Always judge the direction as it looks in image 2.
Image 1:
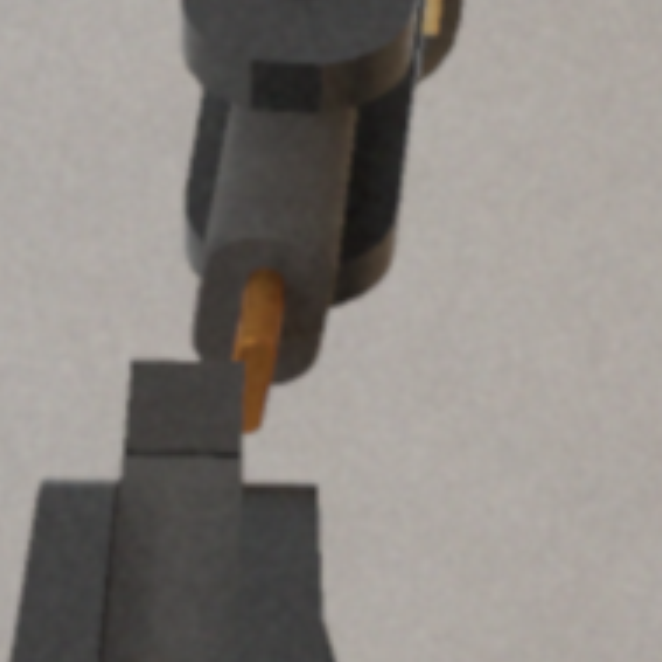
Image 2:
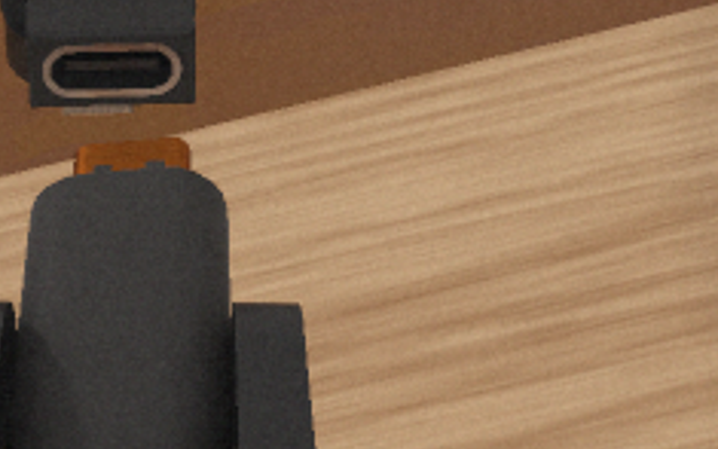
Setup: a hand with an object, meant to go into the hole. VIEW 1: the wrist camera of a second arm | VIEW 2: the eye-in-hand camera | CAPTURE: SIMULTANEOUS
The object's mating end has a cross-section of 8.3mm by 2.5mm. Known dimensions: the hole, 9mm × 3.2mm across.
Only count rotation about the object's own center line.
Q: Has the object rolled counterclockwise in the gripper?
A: yes
